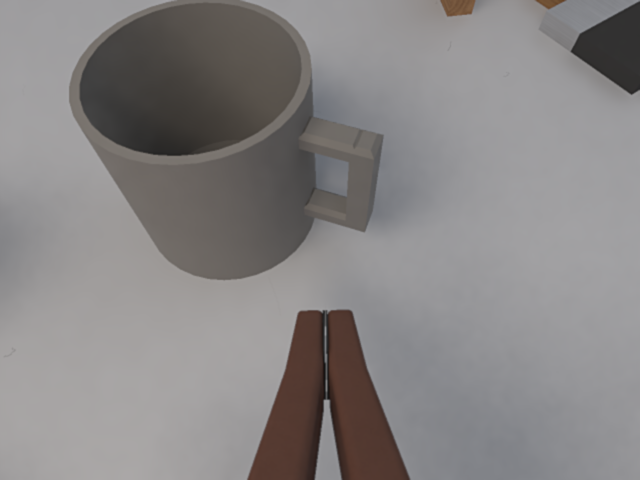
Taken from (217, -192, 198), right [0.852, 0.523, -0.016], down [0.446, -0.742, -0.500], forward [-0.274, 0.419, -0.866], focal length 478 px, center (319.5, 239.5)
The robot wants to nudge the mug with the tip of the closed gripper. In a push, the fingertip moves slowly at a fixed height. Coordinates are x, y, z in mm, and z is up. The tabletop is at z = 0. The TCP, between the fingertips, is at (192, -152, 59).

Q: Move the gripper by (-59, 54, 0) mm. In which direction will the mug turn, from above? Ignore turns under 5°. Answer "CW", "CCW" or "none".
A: CCW
